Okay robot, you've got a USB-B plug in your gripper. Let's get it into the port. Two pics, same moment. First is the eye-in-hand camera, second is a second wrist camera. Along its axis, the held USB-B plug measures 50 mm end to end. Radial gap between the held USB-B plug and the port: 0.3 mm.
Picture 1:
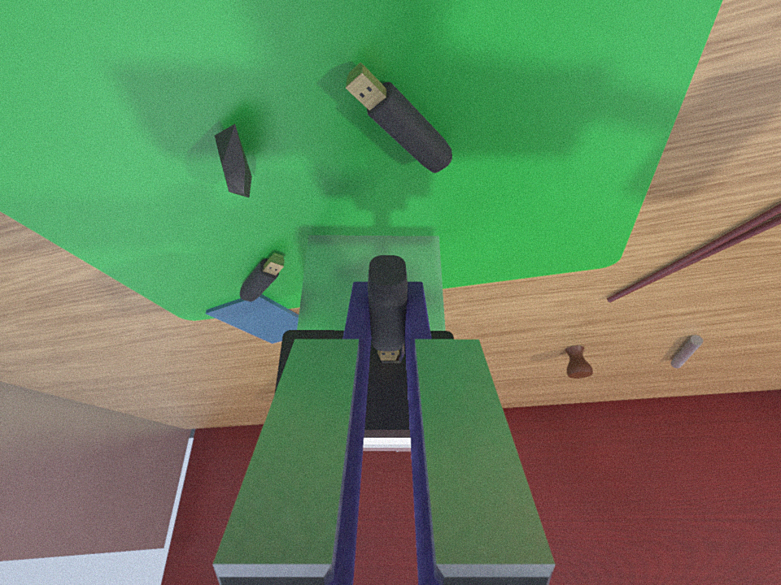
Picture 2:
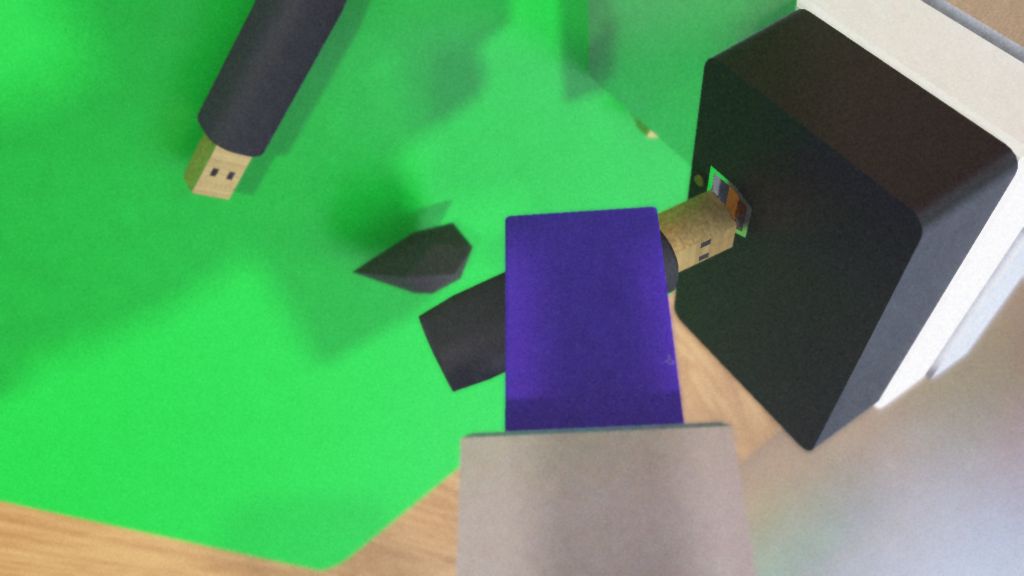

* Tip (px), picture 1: (388, 352)
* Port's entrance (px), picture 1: (391, 351)
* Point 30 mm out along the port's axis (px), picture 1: (392, 319)
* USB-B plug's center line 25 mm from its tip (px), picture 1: (387, 317)
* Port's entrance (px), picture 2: (727, 204)
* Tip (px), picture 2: (722, 219)
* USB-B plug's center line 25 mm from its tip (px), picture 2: (585, 284)
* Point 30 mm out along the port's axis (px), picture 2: (575, 298)
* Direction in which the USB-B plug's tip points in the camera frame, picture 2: [0.89, -0.41, 0.17]
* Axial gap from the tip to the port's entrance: 1.9 mm
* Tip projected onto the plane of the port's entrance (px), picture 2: (731, 214)
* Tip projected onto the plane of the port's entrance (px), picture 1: (388, 354)

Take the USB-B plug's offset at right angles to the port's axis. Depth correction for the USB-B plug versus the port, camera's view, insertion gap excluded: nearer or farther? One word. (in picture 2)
nearer

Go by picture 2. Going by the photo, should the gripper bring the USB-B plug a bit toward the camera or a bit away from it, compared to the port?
A bit toward the camera, 0.6 mm.

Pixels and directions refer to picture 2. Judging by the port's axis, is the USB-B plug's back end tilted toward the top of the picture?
Yes

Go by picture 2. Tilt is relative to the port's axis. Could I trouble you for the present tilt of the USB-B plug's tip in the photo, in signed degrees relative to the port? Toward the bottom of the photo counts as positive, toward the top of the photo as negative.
+6°

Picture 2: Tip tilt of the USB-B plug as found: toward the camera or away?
As found, the tip is tilted 4° toward the camera.

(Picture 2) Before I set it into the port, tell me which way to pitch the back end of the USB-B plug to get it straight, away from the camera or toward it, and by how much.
Toward the camera by 4°

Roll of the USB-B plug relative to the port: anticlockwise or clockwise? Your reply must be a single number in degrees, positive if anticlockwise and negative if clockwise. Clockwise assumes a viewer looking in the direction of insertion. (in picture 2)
0

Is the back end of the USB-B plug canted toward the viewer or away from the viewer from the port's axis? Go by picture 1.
Away

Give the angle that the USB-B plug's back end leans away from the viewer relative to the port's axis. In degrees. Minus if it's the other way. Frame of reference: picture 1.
+8
